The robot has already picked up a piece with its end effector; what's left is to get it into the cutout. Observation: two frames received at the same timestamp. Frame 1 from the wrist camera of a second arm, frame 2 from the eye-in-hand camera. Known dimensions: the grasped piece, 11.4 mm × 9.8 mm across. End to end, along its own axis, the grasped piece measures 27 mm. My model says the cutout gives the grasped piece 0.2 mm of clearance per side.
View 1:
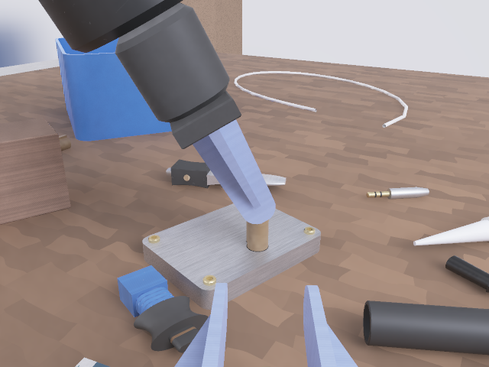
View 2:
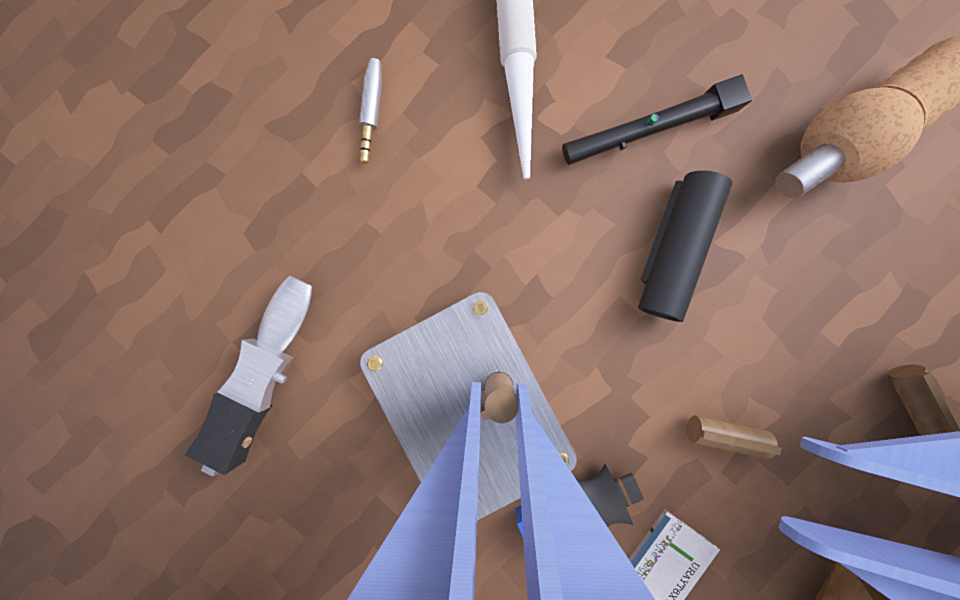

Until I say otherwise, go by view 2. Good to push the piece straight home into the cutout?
Yes. It's lined up and straight, so slide it straight in.
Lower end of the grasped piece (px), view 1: (257, 245)
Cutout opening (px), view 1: (257, 245)
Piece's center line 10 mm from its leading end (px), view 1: (257, 226)
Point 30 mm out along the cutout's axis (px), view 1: (258, 187)
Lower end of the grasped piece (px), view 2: (498, 385)
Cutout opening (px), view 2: (498, 385)
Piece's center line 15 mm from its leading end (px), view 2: (500, 396)
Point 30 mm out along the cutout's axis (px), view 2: (501, 408)
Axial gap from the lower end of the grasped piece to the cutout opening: 0.2 mm
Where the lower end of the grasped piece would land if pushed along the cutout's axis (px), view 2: (498, 385)
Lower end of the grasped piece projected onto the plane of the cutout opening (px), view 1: (257, 245)
